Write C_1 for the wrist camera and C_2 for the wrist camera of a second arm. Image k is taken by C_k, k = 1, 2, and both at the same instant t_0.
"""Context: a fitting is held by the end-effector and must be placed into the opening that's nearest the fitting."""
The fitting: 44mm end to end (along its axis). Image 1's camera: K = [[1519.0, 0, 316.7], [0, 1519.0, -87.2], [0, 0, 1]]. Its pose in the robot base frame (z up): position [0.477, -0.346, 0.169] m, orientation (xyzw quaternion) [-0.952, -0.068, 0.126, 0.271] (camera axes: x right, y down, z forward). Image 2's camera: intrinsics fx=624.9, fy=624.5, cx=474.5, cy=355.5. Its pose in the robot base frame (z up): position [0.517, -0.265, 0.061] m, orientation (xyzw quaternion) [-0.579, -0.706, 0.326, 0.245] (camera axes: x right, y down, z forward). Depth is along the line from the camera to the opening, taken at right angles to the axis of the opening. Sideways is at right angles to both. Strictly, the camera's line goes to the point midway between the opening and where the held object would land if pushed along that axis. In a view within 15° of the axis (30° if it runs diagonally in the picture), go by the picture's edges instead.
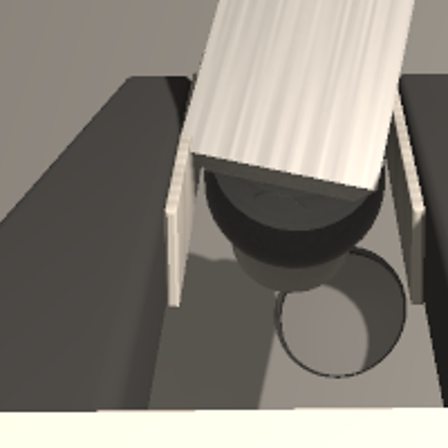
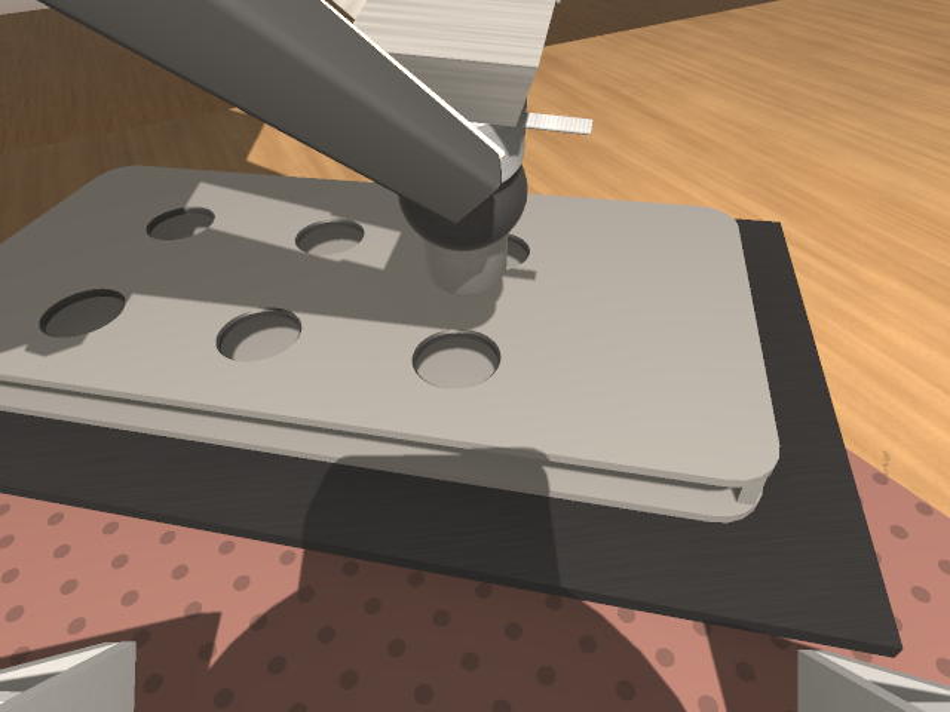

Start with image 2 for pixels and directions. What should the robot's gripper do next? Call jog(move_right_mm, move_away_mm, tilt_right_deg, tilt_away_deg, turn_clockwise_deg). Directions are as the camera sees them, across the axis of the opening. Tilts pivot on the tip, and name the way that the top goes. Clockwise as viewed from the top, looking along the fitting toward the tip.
jog(-2.8, -2.0, 0, 14, 0)

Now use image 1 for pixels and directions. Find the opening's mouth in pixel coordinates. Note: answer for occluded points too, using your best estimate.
(340, 310)

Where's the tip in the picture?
(291, 236)

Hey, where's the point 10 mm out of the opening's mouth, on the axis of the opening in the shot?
(324, 284)

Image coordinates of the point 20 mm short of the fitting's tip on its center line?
(295, 167)

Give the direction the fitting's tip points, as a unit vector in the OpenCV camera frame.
[-0.04, 0.55, 0.83]

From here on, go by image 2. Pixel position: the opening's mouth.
(456, 357)

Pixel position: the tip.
(466, 266)

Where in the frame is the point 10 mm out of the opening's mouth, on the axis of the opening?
(453, 317)

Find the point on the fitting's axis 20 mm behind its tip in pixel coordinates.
(462, 176)

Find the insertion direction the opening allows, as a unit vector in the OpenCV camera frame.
[0.03, 0.74, 0.67]

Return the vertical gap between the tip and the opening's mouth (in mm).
20 mm

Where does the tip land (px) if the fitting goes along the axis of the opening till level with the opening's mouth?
(470, 349)

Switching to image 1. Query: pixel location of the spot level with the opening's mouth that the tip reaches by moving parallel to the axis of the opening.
(324, 291)

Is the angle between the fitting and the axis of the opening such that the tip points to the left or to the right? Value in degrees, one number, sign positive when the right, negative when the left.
-12

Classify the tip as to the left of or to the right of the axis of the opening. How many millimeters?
Left, 1 mm
